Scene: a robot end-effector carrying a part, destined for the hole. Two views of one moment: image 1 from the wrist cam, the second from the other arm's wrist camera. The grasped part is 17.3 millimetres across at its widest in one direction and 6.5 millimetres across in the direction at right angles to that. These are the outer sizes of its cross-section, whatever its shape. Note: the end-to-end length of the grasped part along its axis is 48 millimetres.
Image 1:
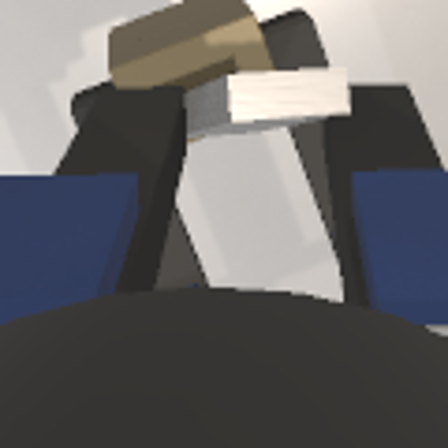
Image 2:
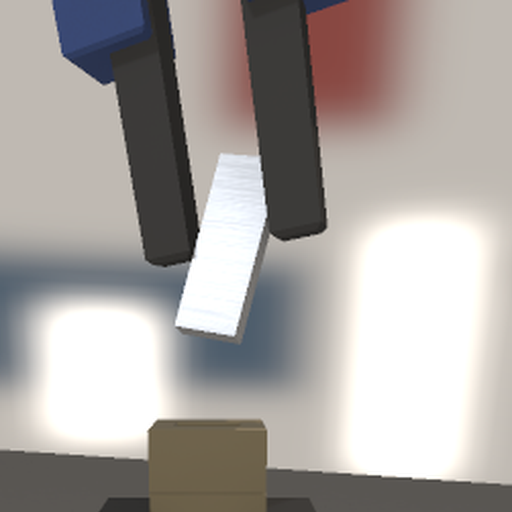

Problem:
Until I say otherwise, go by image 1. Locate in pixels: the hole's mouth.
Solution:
(199, 87)
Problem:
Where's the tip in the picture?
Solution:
(209, 118)
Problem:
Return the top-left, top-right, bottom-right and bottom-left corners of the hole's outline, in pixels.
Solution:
(153, 88), (234, 57), (245, 87), (165, 118)
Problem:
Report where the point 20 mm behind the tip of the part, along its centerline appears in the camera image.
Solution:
(237, 109)
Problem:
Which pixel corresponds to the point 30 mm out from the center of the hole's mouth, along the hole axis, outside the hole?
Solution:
(212, 127)
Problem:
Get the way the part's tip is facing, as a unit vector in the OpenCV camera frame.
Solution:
[-0.28, 0.11, 0.95]
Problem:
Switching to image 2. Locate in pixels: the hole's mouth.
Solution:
(208, 424)
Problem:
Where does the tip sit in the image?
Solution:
(207, 335)
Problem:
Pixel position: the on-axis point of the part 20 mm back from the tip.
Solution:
(226, 263)
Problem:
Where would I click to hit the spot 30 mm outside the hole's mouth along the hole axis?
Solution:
(207, 311)
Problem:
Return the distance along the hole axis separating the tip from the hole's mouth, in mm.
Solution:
24
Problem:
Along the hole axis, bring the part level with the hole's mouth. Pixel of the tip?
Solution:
(208, 423)
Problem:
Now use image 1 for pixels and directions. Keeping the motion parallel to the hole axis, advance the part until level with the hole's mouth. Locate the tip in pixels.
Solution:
(199, 87)
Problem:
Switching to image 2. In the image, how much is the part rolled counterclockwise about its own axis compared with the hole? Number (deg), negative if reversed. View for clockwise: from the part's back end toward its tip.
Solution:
-19
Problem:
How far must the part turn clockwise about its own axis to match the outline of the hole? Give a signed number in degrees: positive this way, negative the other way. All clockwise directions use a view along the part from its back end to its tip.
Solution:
-19
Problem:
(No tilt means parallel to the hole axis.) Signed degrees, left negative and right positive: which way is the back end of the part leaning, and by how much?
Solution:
+15°
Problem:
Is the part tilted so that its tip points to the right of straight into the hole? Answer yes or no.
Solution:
no
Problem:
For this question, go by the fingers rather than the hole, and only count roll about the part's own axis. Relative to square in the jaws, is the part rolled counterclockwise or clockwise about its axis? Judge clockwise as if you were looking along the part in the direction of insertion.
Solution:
counterclockwise
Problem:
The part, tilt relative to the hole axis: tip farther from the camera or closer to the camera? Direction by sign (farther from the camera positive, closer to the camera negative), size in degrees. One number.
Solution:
-14
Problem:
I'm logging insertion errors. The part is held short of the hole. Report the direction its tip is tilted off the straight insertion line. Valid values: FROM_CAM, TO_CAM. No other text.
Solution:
TO_CAM
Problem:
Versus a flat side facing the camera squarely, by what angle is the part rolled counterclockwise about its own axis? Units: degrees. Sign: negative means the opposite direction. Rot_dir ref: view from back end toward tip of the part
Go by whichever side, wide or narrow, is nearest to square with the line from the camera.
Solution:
-22
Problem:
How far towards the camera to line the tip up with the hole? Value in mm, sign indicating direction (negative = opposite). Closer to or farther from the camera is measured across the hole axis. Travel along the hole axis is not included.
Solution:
0
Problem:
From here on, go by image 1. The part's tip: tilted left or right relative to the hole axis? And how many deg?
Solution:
9° left
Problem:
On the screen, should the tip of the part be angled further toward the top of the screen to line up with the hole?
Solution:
Yes
